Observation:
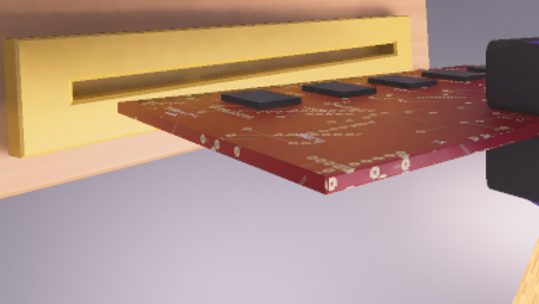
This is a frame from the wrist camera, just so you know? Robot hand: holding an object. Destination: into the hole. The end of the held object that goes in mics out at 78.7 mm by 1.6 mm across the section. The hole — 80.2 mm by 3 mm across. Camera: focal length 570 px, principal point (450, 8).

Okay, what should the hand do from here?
Tilt the object's tail end 4° up in the image and 9° away from the camera, pivoting on its leading end. Move the object 3.6 mm up in the image. Then guide it straight in.
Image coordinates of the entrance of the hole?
(277, 64)
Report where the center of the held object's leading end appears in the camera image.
(335, 82)
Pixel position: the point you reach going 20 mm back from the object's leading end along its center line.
(402, 92)
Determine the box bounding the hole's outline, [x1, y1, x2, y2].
[76, 43, 394, 100]
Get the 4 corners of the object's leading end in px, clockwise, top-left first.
(129, 100), (462, 65), (462, 71), (129, 111)
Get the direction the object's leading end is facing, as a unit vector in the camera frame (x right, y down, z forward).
[-0.72, 0.00, 0.69]
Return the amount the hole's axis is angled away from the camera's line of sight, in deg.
39°
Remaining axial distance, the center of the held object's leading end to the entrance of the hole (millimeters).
17.7 mm
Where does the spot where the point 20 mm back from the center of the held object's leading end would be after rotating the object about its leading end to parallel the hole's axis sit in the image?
(414, 85)
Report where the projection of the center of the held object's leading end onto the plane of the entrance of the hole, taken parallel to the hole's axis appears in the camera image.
(278, 80)
